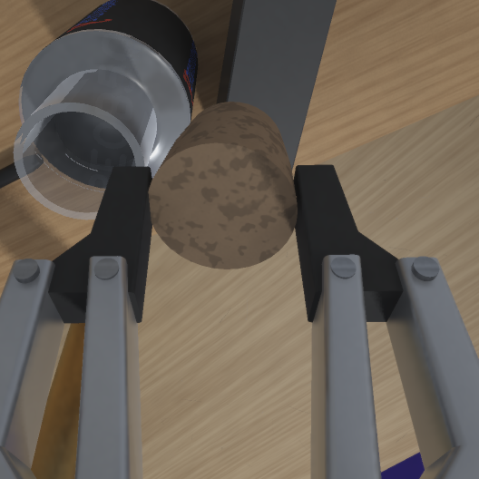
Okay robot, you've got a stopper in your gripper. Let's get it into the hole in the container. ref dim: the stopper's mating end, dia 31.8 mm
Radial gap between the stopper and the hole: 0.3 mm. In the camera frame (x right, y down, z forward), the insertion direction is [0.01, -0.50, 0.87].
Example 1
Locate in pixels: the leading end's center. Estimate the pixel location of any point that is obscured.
[233, 148]

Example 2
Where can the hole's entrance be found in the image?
[79, 165]

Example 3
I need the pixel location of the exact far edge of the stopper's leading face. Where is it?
[219, 188]

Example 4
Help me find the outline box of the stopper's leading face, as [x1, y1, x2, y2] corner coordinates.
[184, 101, 283, 190]

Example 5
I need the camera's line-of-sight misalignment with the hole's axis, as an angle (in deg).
31

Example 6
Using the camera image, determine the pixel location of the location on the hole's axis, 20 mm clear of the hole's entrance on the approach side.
[60, 200]

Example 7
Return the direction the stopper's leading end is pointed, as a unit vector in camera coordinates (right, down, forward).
[0.12, -0.52, 0.84]

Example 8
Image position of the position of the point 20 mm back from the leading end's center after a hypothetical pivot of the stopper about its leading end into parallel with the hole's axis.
[235, 182]

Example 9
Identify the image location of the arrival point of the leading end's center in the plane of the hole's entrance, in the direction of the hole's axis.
[233, 146]

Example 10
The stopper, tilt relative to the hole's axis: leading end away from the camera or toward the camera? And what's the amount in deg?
4° toward

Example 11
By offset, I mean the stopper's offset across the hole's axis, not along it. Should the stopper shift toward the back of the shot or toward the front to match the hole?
Toward the back

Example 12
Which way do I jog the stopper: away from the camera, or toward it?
away
